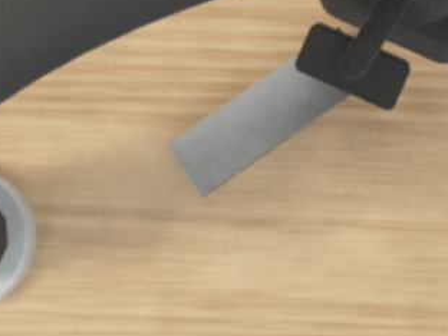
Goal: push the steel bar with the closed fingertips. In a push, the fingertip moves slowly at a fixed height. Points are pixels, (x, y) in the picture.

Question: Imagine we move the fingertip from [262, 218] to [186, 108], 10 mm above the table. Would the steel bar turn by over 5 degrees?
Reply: Yes.
